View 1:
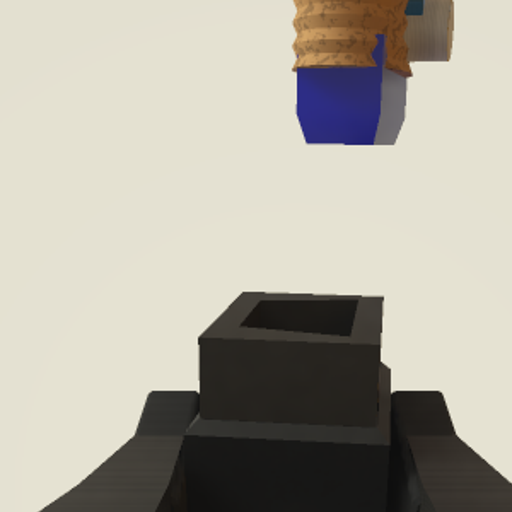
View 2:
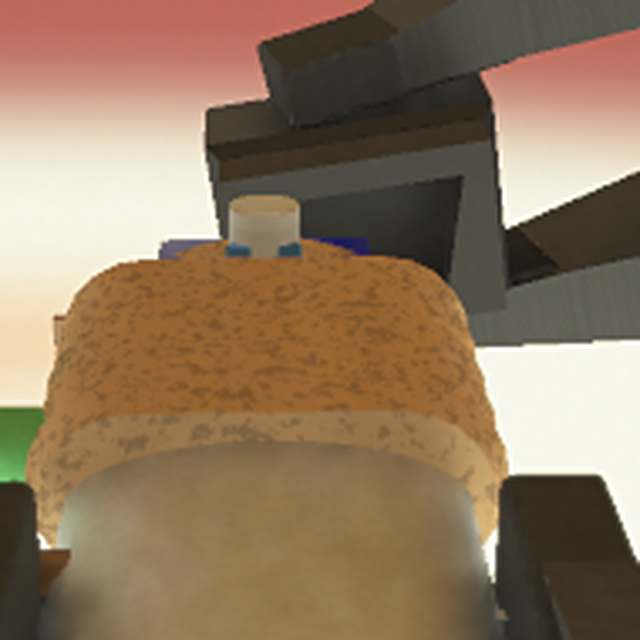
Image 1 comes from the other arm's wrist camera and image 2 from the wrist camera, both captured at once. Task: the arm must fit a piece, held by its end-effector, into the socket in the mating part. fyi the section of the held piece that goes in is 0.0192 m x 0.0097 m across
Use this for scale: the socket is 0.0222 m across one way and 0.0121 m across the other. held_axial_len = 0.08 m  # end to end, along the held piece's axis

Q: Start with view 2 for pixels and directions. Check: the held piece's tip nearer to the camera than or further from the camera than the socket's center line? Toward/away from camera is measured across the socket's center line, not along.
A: Nearer

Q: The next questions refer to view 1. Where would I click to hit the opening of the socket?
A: (302, 314)

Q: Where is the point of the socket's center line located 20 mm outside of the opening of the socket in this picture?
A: (306, 126)

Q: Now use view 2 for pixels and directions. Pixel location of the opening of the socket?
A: (365, 247)

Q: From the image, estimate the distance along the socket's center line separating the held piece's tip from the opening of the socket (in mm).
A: 18 mm

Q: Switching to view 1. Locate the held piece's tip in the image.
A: (351, 144)

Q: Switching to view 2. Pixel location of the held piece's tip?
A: (264, 279)

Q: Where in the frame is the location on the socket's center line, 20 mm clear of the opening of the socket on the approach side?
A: (377, 312)

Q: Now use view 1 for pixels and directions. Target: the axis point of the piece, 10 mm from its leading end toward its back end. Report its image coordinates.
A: (354, 50)

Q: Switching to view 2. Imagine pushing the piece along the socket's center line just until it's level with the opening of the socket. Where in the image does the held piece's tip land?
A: (263, 222)

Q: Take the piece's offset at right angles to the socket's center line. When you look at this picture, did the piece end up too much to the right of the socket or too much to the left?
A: left

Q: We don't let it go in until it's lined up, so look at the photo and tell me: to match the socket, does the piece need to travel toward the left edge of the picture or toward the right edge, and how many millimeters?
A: Toward the right edge, 10 mm

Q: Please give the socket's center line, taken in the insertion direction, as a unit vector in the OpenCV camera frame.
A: [-0.03, -0.52, 0.86]

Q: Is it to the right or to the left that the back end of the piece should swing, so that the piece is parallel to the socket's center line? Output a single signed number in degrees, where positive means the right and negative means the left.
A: 0.2

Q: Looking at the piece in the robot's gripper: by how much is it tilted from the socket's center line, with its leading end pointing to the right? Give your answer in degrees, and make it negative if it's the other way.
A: 0.2

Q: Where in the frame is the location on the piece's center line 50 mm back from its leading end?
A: (268, 510)

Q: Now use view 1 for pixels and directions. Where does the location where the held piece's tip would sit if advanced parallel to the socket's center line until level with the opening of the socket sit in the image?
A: (345, 300)

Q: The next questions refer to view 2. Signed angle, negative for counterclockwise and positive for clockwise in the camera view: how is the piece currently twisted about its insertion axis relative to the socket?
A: 8.4°

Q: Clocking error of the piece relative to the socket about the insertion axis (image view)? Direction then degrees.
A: CW 8.4 deg

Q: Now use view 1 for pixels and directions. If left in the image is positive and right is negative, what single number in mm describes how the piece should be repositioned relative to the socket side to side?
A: +5 mm

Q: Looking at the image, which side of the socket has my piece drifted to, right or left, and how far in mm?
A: Right, 5 mm
